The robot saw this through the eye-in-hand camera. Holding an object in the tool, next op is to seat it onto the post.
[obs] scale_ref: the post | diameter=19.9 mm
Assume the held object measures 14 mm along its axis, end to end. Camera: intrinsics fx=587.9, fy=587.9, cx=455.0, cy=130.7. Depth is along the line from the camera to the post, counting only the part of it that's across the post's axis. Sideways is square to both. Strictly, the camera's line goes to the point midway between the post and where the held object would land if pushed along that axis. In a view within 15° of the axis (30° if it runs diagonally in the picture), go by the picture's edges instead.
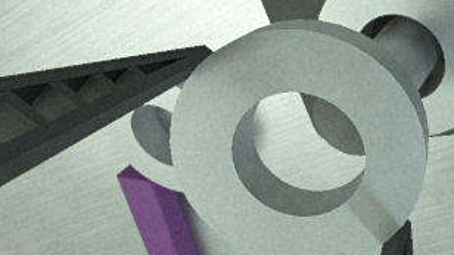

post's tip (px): (349, 123)
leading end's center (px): (313, 135)
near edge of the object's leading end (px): (382, 46)
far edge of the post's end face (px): (330, 145)
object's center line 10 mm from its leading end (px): (303, 150)
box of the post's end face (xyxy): [312, 88, 386, 155]
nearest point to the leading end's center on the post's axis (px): (333, 143)
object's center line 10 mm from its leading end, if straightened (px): (293, 158)
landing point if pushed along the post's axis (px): (330, 115)

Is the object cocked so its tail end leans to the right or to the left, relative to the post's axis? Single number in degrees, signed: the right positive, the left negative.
3

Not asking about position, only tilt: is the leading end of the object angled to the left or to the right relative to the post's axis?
left

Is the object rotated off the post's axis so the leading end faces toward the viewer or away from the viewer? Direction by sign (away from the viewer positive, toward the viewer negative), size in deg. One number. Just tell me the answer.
20

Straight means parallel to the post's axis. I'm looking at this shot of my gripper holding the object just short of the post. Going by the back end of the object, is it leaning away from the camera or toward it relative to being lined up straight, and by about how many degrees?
Toward the camera, 20°

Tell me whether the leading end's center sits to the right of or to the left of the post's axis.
left
